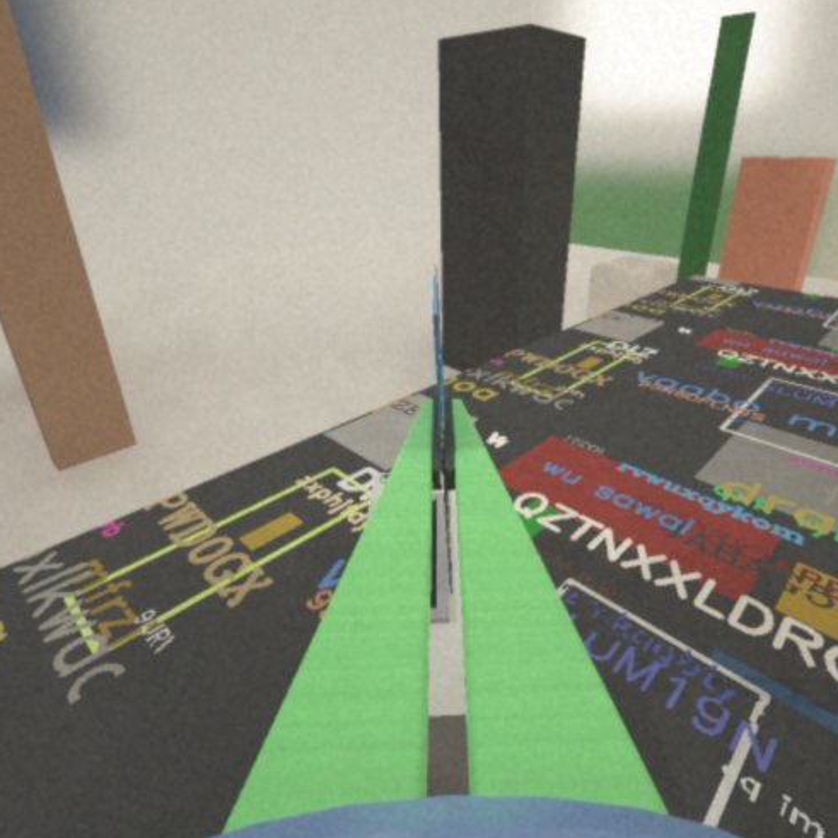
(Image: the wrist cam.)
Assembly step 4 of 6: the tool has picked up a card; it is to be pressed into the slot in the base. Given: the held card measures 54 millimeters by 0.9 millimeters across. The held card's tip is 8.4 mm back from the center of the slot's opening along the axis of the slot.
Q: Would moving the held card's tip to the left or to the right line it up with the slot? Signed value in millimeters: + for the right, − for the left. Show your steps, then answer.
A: Tip at (449,533), slot at (433,546)
Gap along the axis ≈ 8.4 mm
Pushed straight in, it lands at (449,553)
Its miss has a component of 16.1 px to the right
Scale that way ≈ 2.85 px/mm
Offset = 16.1 / 2.85 = 5.6 mm
Final answer: -5.6

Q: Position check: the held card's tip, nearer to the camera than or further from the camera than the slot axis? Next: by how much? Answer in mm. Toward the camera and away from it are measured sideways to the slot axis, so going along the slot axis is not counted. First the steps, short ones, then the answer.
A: Tip at (449,533), slot at (433,546)
Gap along the axis ≈ 8.4 mm
Pushed straight in, it lands at (449,553)
Its miss has a component of 7.2 px nearer to the camera
Scale that way ≈ 1.97 px/mm
Offset = 7.2 / 1.97 = 3.7 mm
Final answer: 3.7 mm nearer

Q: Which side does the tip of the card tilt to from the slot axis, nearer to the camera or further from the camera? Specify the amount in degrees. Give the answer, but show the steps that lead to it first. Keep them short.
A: If it were straight, the card would be seen about 50° from end-on
It's seen about 50° from end-on
Its top leans 50 - 50 = 0°
Final answer: 0 deg

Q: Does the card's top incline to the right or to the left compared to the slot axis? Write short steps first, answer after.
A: Tip at (449,533)
50 mm back along its center line: (442,402)
If it were straight, that would be at (448,402)
The difference has a component of 6.4 px to the left
At about 3.31 px/mm, that's 6.4 / 3.31 = 1.9 mm
Its top leans asin(1.9 / 50) = 2° that way, so its tip points to the right
Final answer: left
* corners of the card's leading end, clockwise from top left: (447,489), (449,489), (452,591), (449,591)
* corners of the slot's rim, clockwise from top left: (430,499), (436,499), (437,607), (429,608)
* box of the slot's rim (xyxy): [429, 499, 437, 608]
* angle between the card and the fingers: 90 deg
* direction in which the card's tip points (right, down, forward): [0.04, 0.91, 0.42]
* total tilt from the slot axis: 2 deg
